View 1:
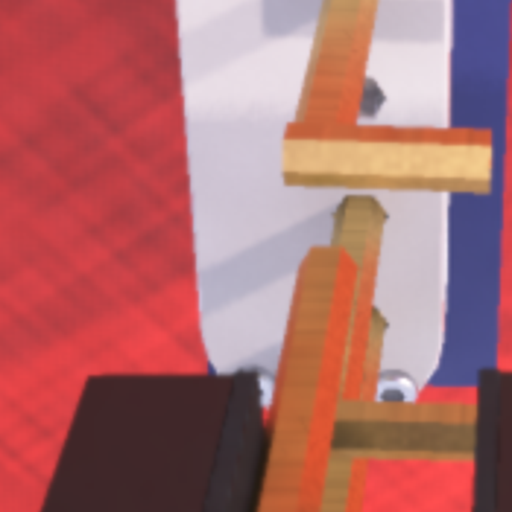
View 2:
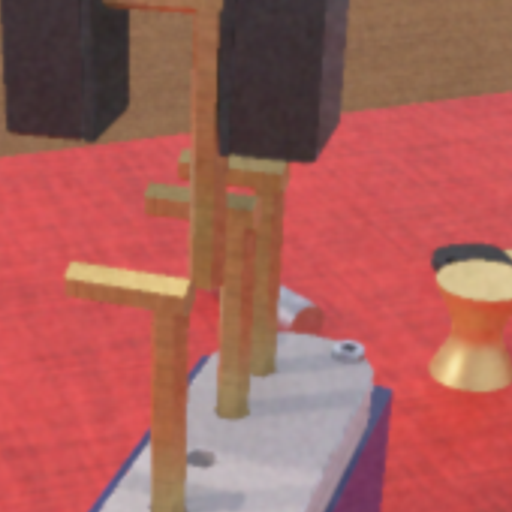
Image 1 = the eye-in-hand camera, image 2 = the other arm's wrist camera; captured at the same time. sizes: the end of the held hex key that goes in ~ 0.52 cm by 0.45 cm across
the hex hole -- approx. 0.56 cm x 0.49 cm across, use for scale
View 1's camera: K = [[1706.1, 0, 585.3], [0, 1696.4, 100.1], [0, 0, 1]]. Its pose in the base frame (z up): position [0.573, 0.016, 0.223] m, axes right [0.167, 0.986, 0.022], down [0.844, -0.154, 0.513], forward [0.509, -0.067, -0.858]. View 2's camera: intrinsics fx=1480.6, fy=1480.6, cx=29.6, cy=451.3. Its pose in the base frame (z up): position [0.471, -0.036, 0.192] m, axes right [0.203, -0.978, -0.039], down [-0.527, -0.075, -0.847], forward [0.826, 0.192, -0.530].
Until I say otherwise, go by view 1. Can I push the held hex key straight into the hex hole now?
No. Roll the held hex key 3 deg clockwise, as seen from its rear end. Then guide it straight in.
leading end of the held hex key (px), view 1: [328, 264]
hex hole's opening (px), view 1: [358, 98]
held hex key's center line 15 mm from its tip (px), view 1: [308, 376]
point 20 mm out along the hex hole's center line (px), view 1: [338, 209]
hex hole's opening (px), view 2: [201, 457]
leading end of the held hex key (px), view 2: [206, 283]
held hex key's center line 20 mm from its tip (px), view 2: [209, 145]
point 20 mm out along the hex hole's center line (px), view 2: [204, 338]
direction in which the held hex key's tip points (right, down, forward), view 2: [0.04, 0.85, 0.53]
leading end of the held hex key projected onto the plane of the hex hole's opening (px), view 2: [201, 457]
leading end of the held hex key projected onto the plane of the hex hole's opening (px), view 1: [358, 98]
